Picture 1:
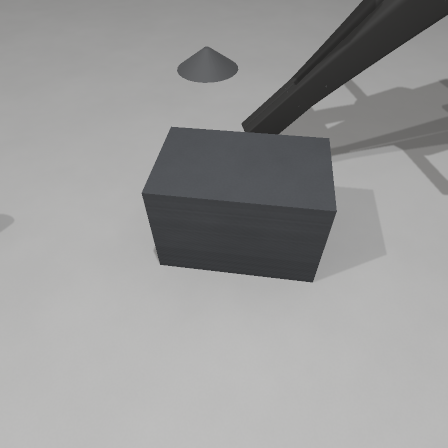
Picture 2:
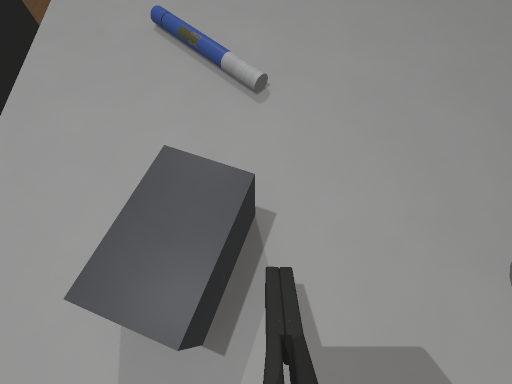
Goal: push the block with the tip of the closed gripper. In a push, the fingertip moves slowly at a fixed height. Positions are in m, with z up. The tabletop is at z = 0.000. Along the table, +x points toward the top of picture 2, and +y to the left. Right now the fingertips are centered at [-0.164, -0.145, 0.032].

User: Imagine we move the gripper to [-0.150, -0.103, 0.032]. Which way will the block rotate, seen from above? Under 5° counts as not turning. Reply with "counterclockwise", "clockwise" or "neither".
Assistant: neither

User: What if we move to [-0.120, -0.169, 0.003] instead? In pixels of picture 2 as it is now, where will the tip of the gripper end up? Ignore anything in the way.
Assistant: [310, 216]

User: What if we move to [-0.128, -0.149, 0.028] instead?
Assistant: [282, 211]

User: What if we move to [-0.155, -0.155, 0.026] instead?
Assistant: [297, 263]
